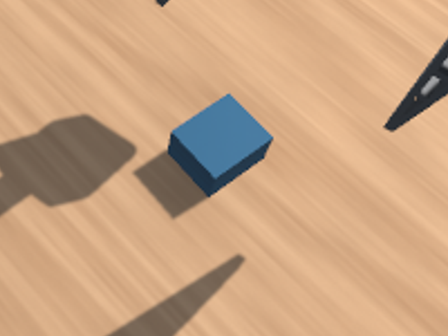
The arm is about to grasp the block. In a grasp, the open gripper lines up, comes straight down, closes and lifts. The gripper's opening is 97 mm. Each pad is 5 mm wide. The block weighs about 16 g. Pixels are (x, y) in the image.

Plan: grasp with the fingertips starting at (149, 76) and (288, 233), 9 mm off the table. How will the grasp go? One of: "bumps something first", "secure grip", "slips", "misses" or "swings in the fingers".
secure grip
